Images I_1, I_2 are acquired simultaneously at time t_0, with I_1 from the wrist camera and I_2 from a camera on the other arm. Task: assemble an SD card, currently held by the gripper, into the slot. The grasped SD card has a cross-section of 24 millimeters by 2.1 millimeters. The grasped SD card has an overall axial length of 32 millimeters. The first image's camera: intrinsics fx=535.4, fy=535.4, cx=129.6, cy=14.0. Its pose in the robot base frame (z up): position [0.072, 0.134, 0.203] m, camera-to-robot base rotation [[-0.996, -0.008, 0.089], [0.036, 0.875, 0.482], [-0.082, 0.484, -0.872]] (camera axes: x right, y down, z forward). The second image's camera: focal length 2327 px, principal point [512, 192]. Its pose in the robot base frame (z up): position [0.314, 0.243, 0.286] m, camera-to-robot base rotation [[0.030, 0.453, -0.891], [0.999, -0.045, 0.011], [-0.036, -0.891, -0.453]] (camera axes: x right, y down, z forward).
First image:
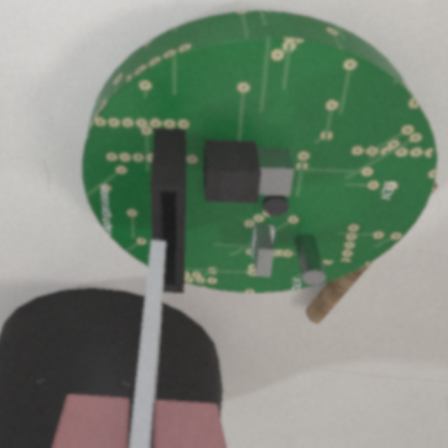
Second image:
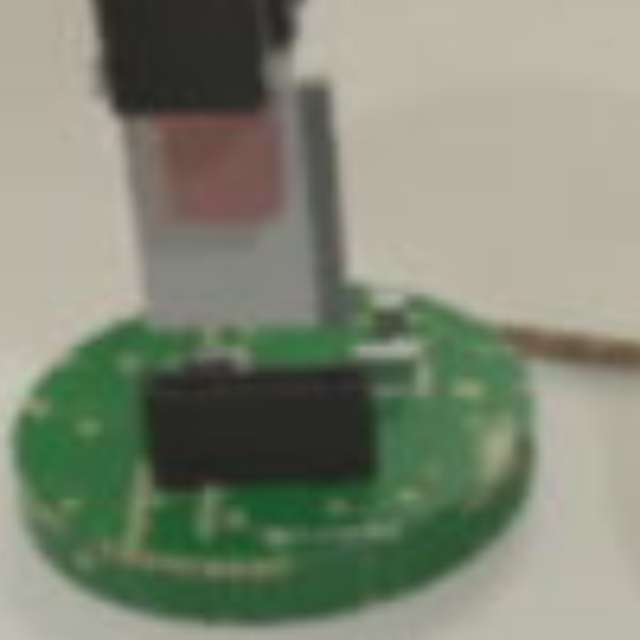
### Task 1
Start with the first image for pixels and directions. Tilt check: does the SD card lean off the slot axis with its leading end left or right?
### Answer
right

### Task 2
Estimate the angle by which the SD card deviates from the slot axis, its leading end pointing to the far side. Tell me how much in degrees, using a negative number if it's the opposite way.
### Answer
0

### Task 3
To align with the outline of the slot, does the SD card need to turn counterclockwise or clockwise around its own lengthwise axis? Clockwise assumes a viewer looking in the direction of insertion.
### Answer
counterclockwise

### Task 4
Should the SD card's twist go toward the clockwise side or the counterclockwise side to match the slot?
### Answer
counterclockwise

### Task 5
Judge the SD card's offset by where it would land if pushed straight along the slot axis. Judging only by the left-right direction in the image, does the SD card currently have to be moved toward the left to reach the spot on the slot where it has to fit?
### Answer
No

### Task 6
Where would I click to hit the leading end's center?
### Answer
[156, 290]

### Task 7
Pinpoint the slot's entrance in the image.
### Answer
[168, 243]

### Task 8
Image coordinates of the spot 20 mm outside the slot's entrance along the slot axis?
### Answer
[165, 363]

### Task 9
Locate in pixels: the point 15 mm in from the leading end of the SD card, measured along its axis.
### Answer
[147, 392]

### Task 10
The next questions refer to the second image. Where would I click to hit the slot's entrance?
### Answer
[256, 379]

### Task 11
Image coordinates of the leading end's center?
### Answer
[249, 323]

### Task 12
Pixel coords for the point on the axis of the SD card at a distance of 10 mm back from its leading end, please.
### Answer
[241, 250]

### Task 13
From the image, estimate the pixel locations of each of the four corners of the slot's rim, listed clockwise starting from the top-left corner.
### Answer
[156, 378], [358, 368], [357, 379], [153, 389]

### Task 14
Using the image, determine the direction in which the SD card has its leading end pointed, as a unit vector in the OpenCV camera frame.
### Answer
[0.03, 0.87, 0.49]

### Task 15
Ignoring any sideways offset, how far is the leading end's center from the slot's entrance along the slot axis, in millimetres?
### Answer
8.8 mm

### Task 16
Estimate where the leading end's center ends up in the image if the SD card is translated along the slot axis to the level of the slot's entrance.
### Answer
[256, 387]

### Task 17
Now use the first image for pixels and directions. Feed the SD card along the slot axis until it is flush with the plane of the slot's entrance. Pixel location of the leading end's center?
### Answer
[158, 242]
